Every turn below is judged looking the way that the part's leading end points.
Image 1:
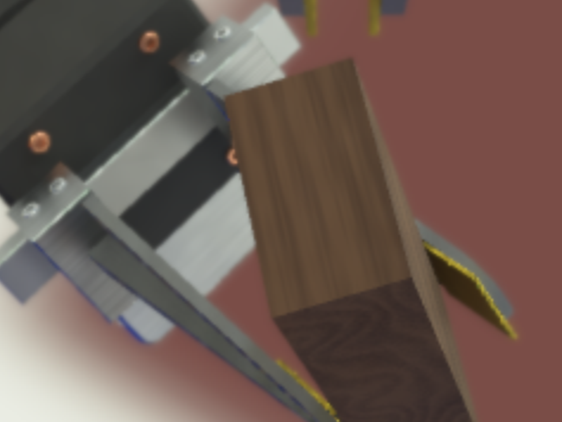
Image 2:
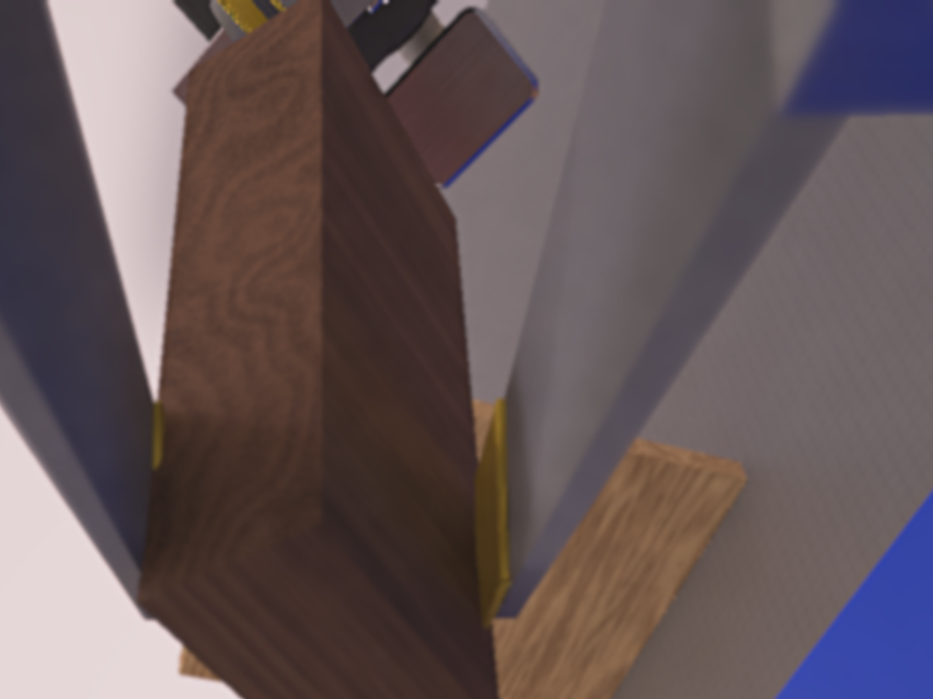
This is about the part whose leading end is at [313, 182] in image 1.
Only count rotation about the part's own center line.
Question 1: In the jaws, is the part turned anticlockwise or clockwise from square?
Anticlockwise
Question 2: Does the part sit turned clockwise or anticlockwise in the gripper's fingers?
Anticlockwise
